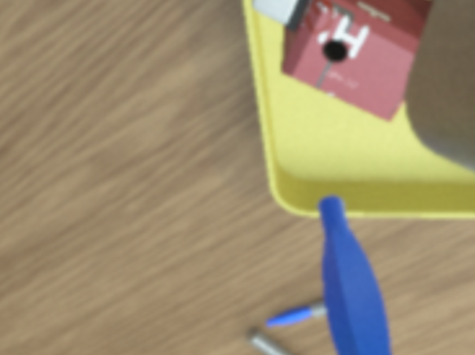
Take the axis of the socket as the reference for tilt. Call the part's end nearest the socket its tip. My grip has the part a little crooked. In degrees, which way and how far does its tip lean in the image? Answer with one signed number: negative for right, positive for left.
12°
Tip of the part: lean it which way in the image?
Right
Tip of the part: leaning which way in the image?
Left
